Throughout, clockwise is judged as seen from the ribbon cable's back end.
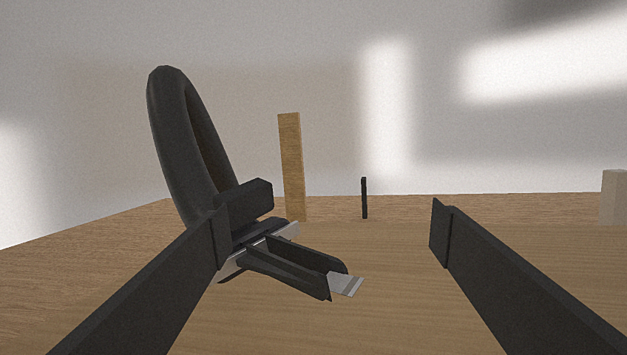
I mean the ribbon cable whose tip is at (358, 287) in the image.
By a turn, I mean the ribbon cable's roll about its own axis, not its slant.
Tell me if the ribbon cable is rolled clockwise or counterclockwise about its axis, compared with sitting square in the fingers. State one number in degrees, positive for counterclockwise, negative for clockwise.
-11
